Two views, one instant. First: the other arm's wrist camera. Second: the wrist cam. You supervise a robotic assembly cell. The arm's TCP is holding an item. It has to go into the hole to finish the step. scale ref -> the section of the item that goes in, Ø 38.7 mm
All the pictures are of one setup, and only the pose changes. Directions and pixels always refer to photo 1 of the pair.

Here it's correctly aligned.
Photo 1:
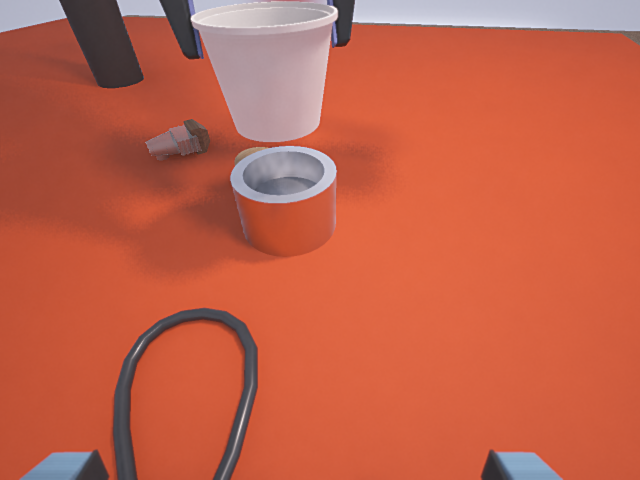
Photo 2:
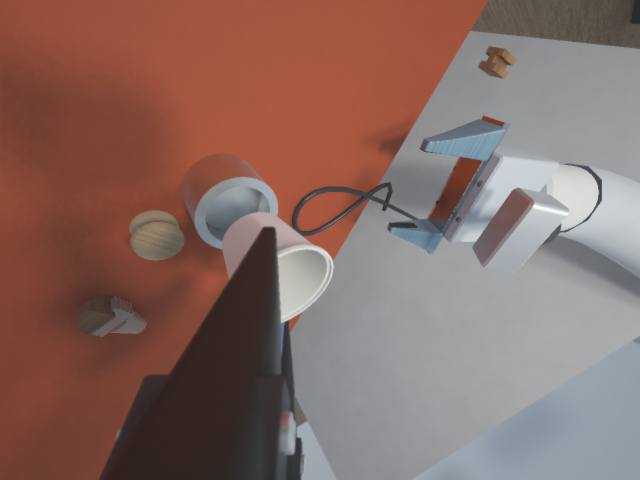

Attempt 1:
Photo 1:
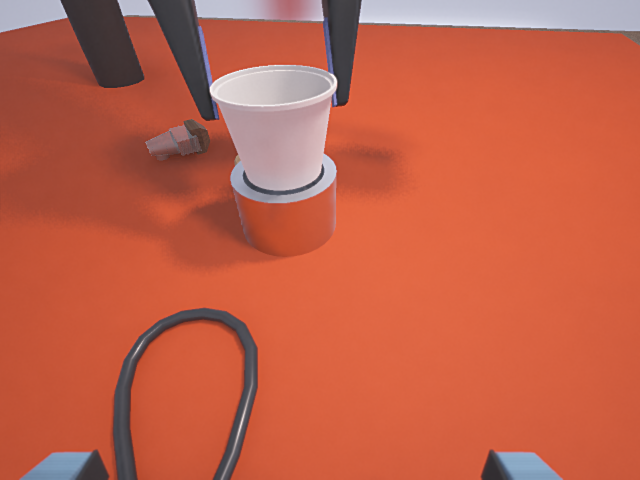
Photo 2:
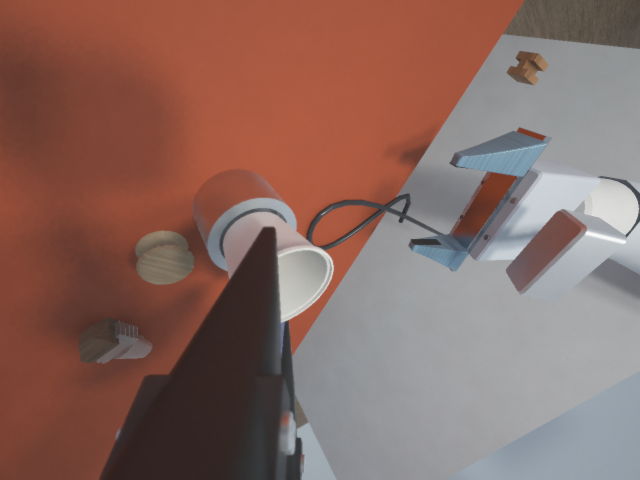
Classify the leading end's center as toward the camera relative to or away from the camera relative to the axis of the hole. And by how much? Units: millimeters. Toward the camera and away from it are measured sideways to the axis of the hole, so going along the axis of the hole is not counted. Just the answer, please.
0.2 mm away
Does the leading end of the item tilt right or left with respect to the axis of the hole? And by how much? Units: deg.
0°
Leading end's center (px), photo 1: [284, 169]
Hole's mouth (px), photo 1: [283, 171]
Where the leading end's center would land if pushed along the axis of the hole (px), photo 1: [284, 171]

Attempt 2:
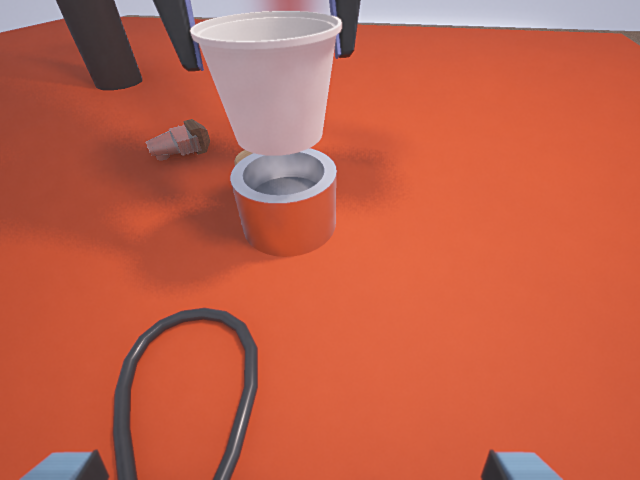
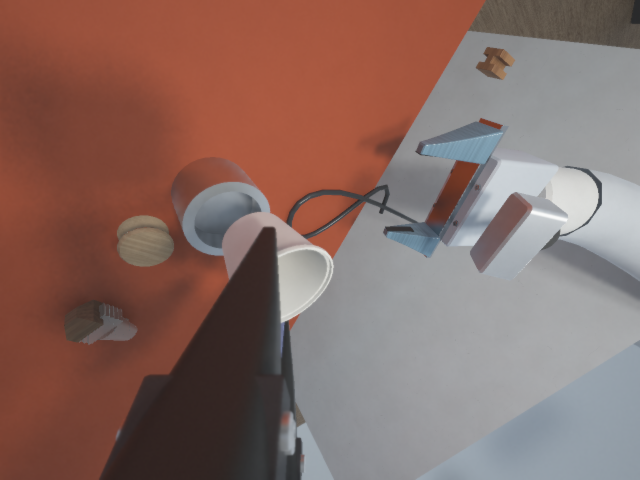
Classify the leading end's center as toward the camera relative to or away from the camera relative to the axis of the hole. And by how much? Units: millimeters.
7.2 mm toward
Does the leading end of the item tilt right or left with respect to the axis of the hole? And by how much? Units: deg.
0°
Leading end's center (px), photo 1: [279, 134]
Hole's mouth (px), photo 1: [283, 171]
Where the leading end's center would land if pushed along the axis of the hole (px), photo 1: [285, 178]
